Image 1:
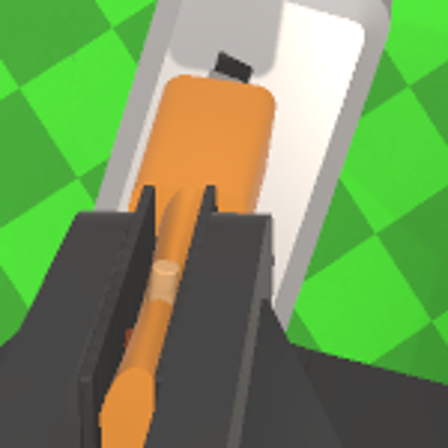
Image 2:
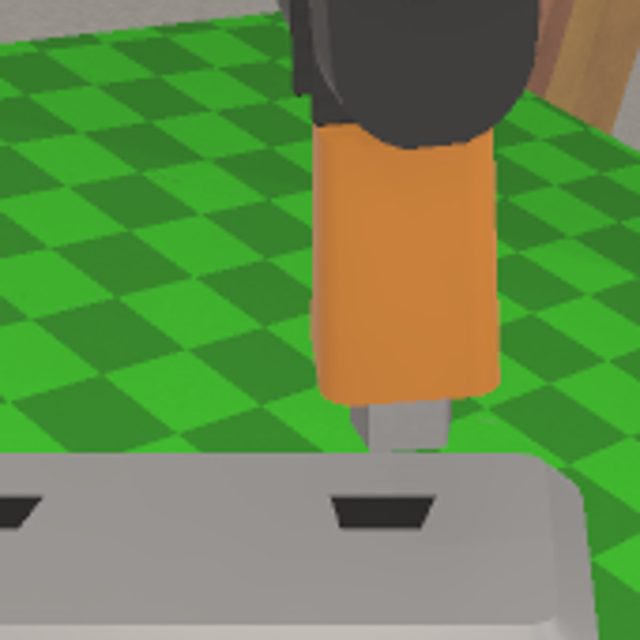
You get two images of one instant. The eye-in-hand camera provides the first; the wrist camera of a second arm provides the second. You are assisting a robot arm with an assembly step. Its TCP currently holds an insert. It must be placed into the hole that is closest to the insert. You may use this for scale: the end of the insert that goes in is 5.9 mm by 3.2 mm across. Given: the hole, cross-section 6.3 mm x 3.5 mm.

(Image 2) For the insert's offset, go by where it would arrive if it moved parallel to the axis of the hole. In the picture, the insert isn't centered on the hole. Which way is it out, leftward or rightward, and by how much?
Rightward, 1.4 mm

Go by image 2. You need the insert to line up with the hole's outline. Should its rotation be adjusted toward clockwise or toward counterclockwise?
It should be adjusted toward clockwise.

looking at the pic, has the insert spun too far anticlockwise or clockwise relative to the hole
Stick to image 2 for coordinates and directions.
anticlockwise
